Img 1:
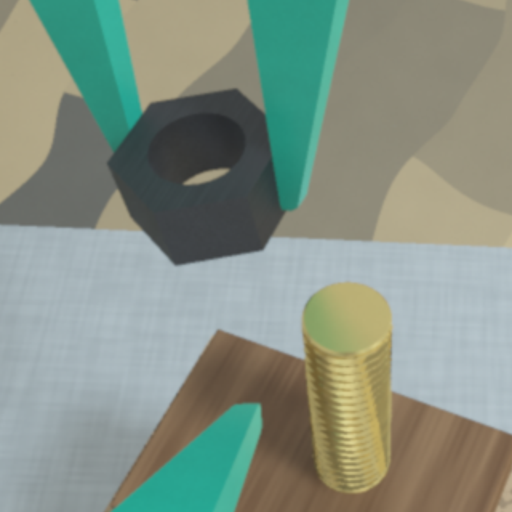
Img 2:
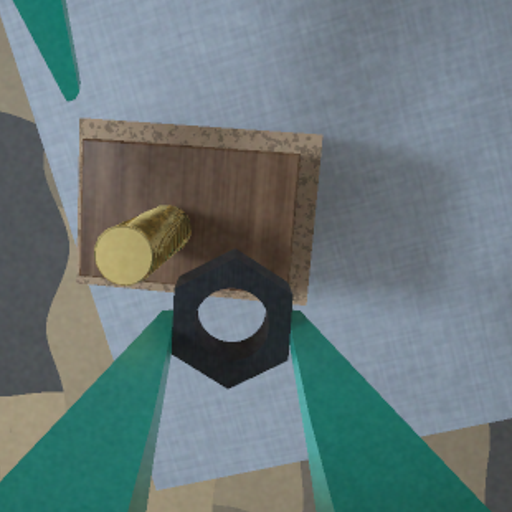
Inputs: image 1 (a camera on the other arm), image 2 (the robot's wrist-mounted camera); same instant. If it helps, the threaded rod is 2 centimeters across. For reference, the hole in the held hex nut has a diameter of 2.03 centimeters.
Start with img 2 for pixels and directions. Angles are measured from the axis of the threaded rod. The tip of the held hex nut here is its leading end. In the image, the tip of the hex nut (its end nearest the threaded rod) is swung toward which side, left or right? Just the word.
left
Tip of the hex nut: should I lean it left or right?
Right.
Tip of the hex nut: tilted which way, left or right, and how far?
7° to the left
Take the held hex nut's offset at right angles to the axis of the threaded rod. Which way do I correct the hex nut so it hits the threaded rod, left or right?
left
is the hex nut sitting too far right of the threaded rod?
yes
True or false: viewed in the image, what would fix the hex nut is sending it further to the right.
False
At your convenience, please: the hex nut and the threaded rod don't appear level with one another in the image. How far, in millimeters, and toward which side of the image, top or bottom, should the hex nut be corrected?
Toward the top, 14 mm
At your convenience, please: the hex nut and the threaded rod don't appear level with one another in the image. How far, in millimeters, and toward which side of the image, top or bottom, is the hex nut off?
Toward the bottom, 14 mm
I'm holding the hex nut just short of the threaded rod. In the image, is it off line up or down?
down
